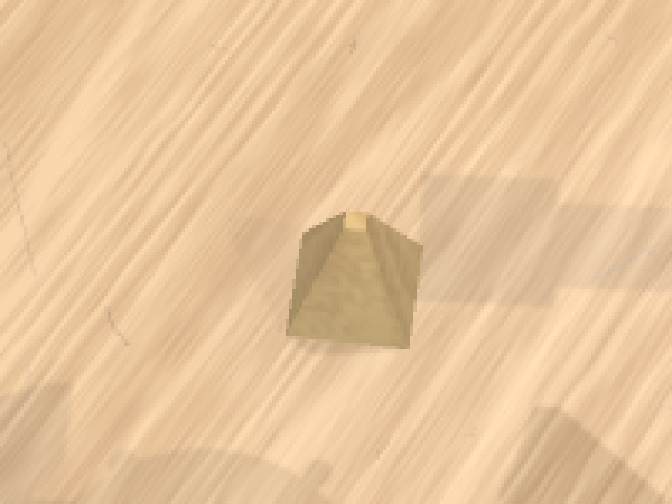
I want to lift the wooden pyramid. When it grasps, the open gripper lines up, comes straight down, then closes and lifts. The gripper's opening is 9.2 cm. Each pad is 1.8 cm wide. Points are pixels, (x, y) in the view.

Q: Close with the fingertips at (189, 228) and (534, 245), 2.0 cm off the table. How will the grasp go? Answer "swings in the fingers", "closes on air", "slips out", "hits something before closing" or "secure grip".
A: secure grip
